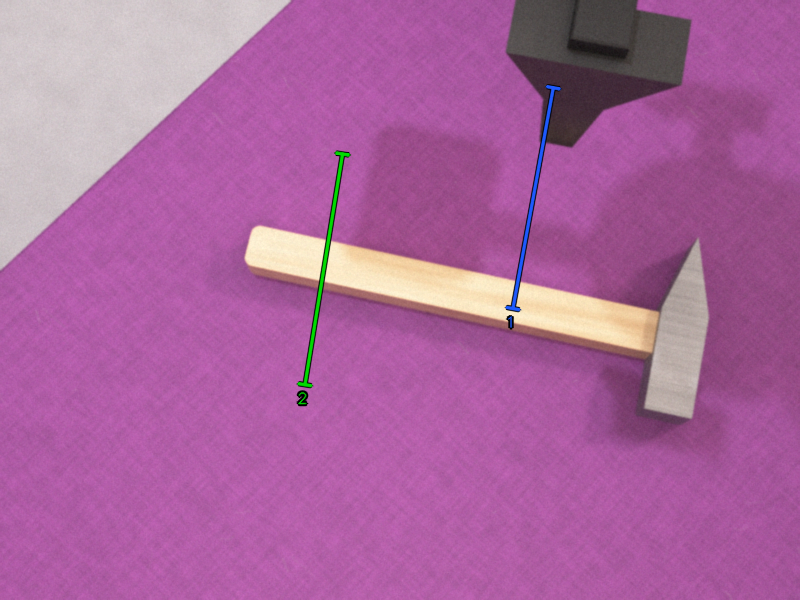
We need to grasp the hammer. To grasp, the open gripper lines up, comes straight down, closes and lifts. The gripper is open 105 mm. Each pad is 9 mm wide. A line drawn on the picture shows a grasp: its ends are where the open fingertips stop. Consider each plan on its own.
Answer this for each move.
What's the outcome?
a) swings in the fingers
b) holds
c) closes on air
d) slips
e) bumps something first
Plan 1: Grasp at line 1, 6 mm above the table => e
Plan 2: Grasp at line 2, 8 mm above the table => a
